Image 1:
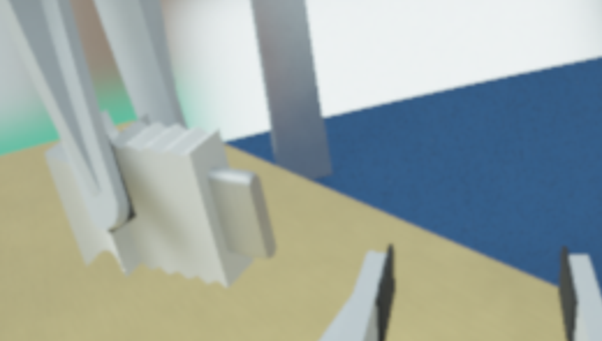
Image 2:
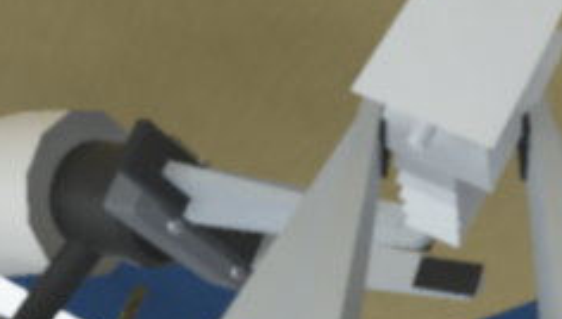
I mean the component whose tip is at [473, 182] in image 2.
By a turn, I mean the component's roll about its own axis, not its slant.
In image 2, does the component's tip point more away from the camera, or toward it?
away

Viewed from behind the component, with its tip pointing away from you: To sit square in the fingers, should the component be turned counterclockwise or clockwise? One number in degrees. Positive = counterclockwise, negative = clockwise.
25
